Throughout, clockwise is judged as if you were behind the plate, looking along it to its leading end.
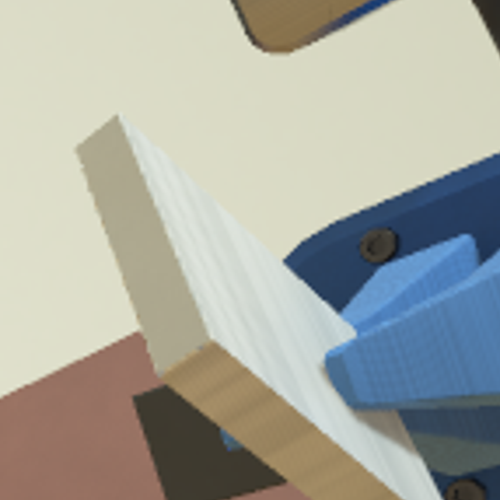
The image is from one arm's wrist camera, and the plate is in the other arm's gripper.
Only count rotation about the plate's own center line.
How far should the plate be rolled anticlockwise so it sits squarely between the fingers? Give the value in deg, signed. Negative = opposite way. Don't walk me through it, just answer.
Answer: +18
